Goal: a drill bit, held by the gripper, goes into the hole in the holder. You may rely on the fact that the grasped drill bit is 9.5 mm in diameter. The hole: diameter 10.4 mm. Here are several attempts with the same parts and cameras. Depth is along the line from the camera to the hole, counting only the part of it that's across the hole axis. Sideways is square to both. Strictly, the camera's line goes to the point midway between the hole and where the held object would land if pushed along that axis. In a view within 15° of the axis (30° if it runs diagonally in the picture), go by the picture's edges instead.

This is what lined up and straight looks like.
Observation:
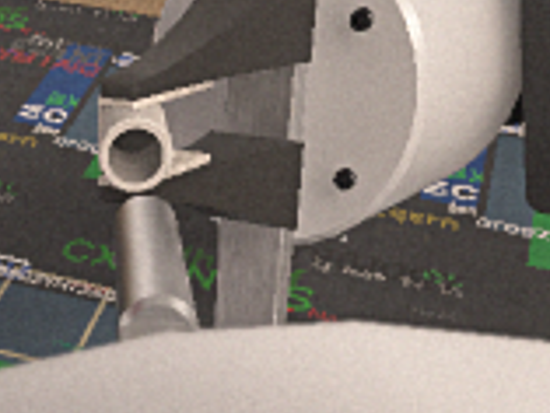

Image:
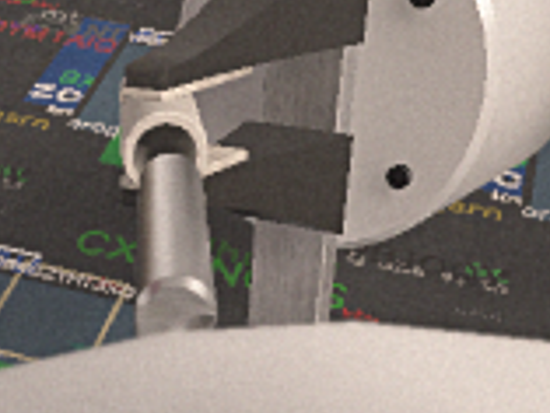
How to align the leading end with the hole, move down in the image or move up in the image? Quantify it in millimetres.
up, 0.1 mm

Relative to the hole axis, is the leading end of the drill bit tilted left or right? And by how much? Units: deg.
right, 1.5°

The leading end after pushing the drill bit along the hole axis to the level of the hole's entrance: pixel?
(165, 156)

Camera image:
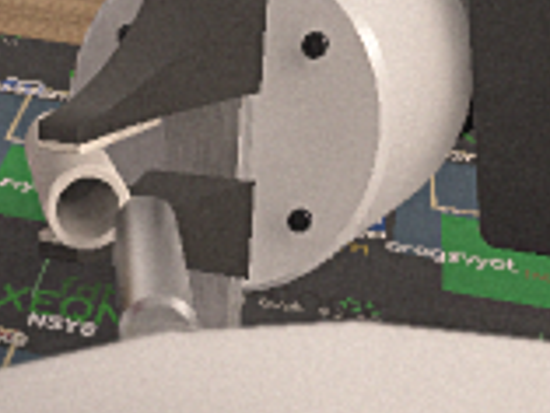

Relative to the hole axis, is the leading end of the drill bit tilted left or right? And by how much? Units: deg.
right, 6.3°

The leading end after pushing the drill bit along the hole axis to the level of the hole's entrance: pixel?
(133, 206)

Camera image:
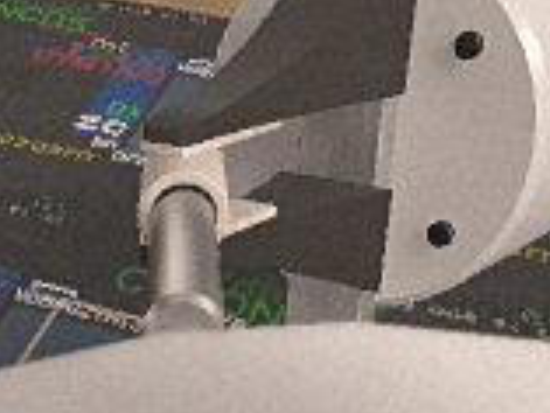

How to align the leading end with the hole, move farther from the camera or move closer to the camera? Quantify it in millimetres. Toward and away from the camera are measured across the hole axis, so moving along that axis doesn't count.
0.0 mm

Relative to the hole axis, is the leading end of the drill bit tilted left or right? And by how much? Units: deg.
0.0°

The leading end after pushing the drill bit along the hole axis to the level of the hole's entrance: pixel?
(183, 216)

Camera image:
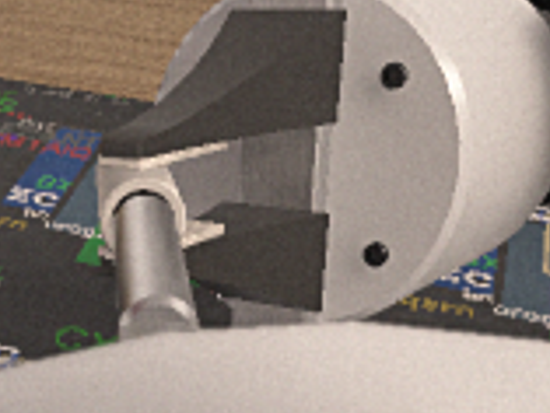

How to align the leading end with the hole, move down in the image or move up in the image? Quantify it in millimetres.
down, 1.4 mm

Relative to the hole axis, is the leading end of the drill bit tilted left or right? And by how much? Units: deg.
right, 0.5°

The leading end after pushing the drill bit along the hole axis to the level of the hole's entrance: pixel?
(141, 213)

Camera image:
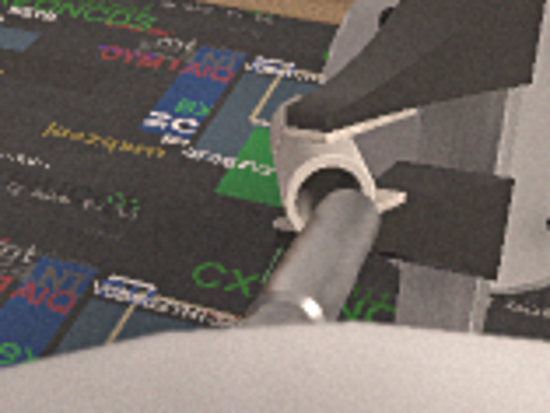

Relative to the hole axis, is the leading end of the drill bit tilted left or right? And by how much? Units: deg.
right, 13.3°

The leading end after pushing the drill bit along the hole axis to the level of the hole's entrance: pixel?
(339, 198)

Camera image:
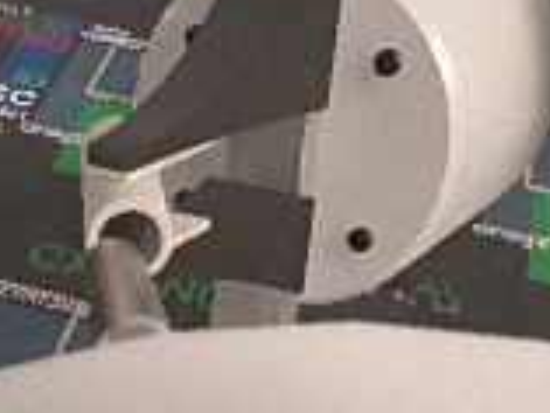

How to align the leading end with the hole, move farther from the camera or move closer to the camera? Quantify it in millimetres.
closer, 1.3 mm

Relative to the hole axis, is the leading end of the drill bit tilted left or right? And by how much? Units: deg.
left, 2.2°

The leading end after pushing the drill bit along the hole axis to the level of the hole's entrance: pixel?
(111, 253)

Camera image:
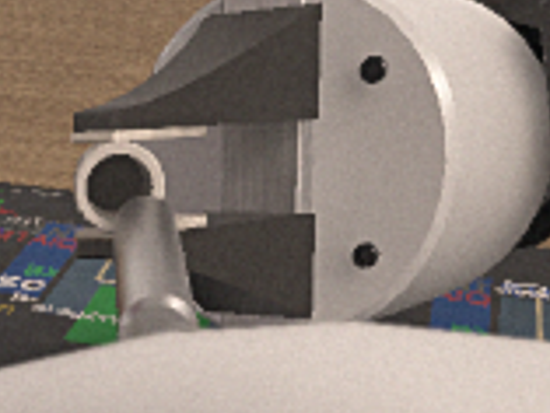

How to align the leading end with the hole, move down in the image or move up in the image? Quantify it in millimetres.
up, 5.3 mm

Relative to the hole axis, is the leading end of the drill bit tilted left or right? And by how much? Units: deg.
right, 0.8°

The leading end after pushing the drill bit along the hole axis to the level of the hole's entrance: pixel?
(143, 223)
